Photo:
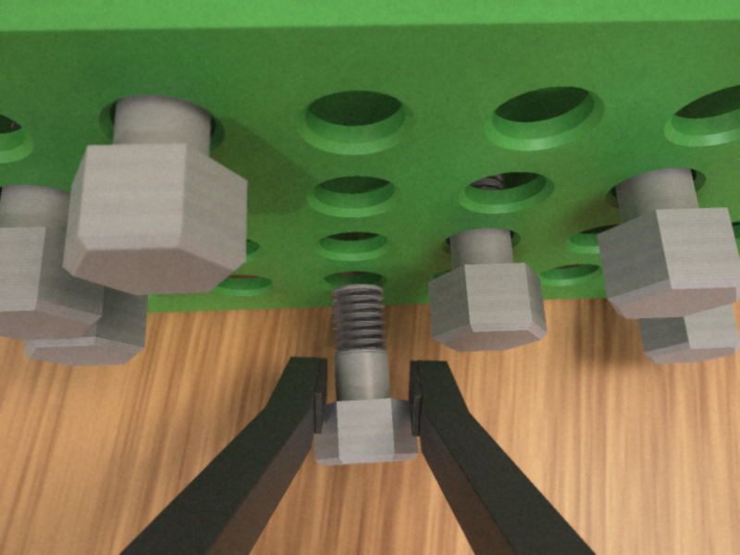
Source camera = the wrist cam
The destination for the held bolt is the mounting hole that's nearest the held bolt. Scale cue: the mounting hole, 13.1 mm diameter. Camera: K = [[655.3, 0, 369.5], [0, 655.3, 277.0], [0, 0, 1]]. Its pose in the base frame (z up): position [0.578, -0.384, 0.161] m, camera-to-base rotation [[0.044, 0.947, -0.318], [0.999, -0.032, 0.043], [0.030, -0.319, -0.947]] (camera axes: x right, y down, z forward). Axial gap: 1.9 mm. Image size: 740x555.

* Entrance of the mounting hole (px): [352, 282]
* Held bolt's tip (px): [357, 290]
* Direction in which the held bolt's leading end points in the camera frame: [-0.06, -0.96, 0.28]
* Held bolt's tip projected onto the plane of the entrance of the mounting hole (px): [356, 282]

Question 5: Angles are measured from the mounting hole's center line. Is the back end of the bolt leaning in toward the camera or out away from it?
away

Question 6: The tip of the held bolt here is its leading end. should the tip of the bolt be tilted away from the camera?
yes

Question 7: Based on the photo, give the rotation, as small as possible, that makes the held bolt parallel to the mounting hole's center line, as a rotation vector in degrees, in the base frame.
[0, -2, -1]

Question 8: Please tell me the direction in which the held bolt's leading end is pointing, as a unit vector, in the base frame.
[-1.00, -0.02, 0.04]

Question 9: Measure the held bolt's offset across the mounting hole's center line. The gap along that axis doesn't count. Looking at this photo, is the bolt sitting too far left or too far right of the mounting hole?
It's sitting too far right.

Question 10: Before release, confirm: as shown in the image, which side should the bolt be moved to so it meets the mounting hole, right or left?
Left

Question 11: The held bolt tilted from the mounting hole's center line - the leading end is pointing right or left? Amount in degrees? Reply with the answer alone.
Left, 1°

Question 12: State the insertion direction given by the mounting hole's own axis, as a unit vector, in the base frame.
[-1.00, 0.00, 0.00]

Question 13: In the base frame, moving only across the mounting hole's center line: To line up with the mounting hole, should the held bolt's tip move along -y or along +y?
-y
